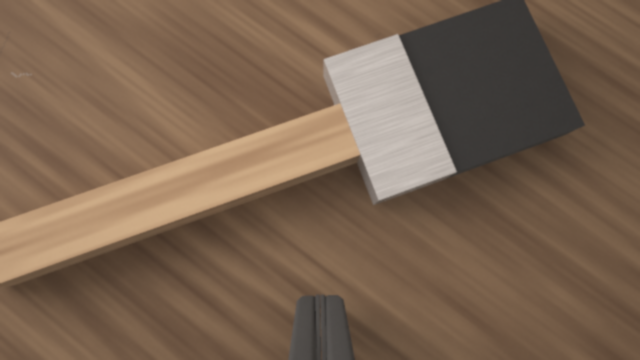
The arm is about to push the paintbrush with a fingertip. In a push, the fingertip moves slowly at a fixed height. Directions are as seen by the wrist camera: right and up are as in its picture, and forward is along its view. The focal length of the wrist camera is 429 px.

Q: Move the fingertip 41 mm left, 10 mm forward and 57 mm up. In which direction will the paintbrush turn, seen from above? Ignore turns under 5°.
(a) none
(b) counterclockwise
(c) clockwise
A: c

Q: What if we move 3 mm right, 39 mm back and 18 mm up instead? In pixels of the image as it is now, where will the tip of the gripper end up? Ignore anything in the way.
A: (333, 268)
